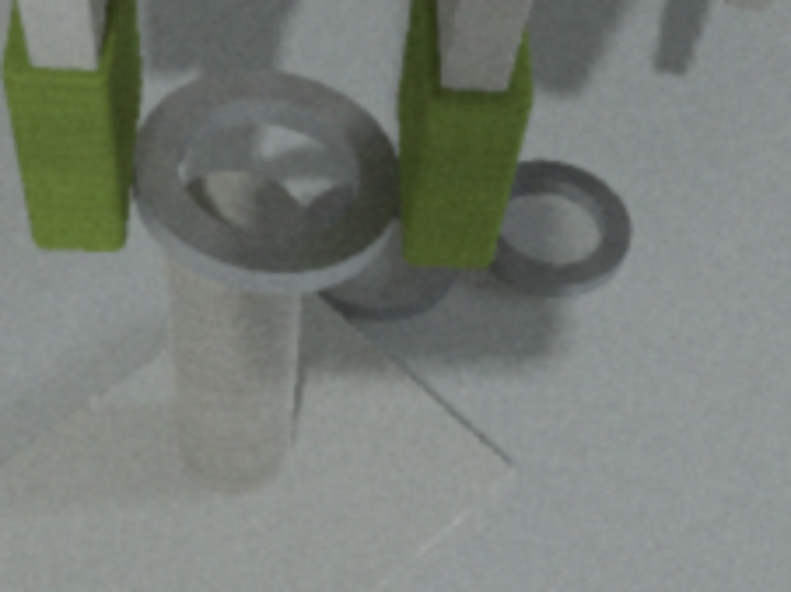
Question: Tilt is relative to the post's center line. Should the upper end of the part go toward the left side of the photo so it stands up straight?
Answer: Yes
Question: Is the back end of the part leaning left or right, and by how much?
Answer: Right, 5°
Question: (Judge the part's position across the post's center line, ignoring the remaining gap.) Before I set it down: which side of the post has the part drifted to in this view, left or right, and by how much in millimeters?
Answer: Right, 4 millimeters
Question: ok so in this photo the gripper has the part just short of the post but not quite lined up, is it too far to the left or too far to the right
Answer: too far to the right
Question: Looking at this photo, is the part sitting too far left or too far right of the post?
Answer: It's sitting too far right.
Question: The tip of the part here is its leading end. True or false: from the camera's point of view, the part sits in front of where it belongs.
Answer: True
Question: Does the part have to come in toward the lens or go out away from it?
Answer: out
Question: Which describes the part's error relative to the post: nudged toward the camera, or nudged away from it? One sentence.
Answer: It's nudged toward the camera.
